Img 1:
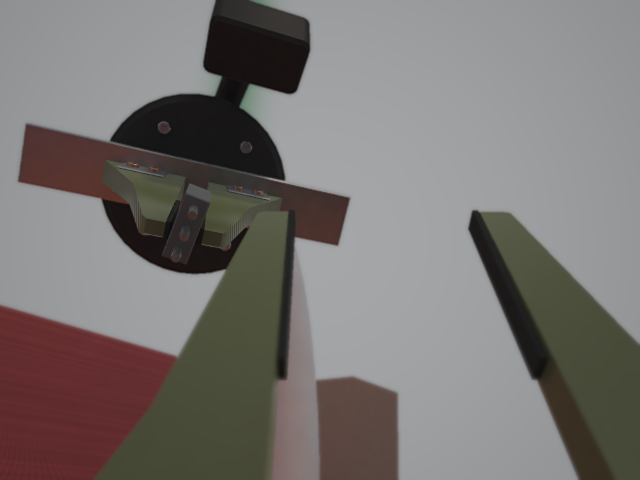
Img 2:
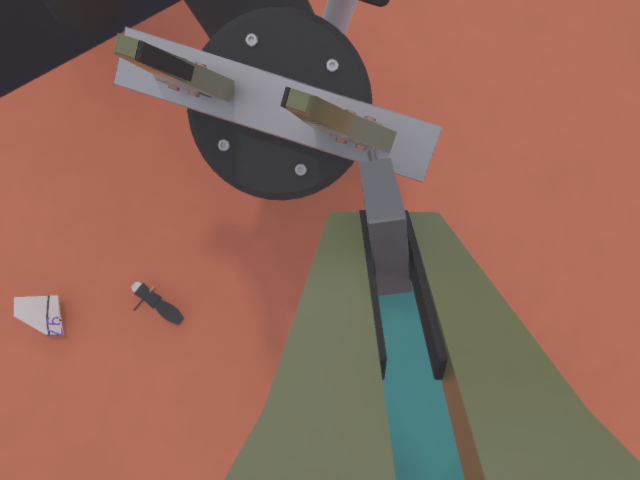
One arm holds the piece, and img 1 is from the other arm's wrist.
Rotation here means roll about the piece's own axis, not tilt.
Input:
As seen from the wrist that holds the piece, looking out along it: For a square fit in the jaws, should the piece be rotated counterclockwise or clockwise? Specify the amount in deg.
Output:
10 deg clockwise
